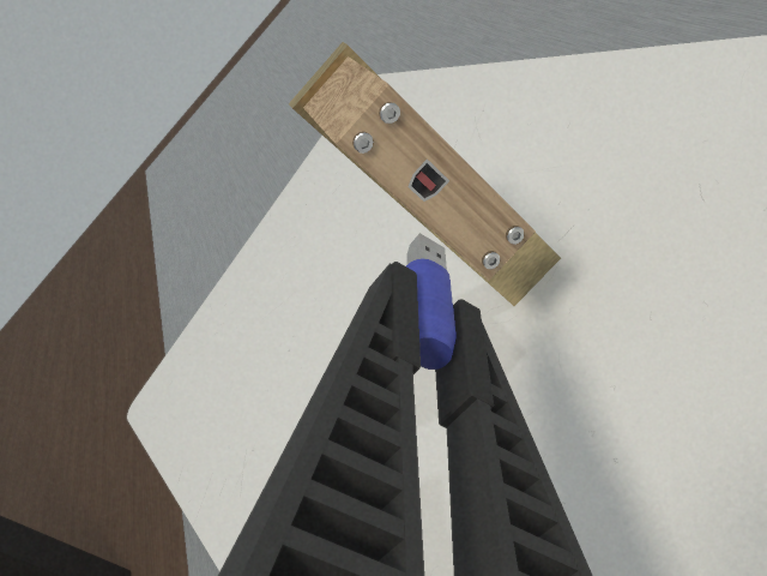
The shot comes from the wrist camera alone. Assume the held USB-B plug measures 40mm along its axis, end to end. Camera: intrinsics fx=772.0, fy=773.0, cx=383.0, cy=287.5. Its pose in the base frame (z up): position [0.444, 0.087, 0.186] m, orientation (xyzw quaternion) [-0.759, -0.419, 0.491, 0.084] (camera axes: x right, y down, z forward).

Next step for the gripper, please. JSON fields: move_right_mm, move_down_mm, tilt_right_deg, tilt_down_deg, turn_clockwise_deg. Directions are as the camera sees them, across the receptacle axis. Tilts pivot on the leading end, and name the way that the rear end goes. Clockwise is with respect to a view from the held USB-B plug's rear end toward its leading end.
{"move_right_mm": 8.7, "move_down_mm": -10.1, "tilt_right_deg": 17, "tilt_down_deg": -10, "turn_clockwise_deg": 12}

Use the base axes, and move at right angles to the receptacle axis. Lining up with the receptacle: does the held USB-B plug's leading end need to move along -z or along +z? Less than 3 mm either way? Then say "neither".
neither

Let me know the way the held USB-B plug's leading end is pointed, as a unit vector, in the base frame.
[-0.98, 0.16, -0.09]
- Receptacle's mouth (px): (427, 182)
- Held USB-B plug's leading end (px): (423, 249)
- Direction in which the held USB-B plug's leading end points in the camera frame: [0.01, -0.60, 0.80]
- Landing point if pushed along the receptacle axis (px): (397, 219)
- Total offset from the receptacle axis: 13.3 mm
